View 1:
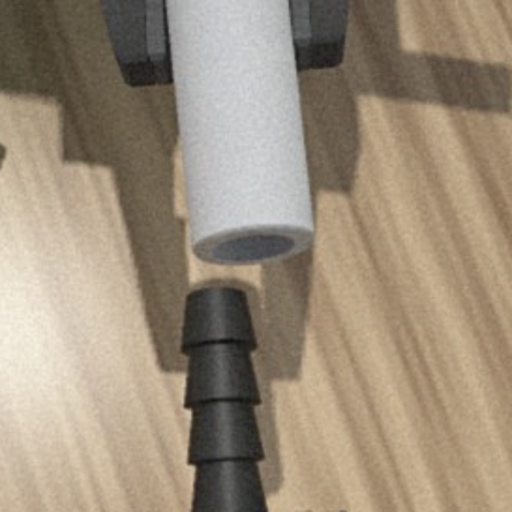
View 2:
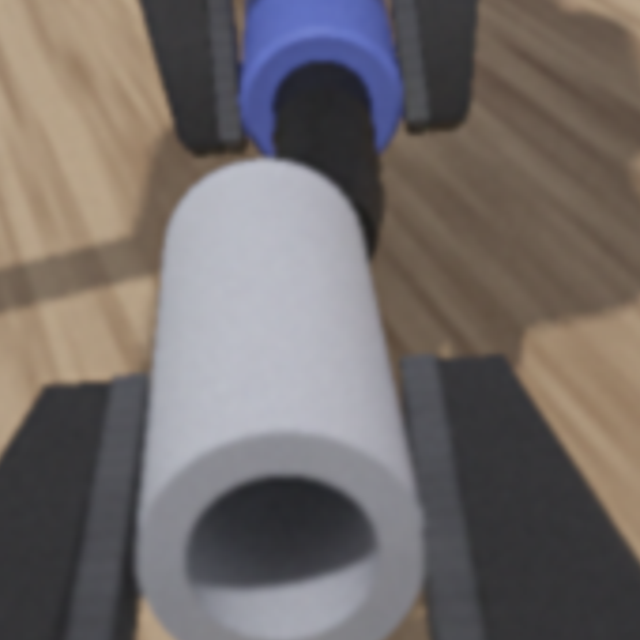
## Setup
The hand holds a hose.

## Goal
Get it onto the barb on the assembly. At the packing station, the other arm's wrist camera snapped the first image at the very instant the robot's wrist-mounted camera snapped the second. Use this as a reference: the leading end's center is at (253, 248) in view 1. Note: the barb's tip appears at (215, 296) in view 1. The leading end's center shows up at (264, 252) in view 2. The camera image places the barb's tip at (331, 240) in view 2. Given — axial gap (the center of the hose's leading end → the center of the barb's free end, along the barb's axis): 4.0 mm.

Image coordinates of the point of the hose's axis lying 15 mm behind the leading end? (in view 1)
(237, 96)
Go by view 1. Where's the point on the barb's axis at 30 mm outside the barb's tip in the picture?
(198, 14)
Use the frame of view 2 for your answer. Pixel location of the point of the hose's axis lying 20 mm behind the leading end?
(273, 412)
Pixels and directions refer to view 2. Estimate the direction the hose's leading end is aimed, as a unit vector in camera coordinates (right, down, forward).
[-0.07, -0.38, 0.92]
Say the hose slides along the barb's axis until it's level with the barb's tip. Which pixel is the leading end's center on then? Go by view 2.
(264, 222)
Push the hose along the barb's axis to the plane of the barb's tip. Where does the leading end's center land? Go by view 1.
(256, 288)
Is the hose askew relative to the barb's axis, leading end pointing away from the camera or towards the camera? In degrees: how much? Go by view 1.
4° away
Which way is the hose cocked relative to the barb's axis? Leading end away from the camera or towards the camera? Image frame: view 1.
Away
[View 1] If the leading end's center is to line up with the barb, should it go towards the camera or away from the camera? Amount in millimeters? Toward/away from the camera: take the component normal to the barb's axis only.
1.8 mm away
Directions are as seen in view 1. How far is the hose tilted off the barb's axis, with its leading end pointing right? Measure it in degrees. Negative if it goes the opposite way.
2
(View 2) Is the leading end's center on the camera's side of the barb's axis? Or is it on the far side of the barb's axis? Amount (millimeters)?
1.4 mm to the camera's side
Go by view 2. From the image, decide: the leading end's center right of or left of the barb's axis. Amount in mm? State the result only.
4.1 mm left
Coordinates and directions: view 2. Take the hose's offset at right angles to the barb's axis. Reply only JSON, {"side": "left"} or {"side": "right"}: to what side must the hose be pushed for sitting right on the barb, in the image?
{"side": "right"}
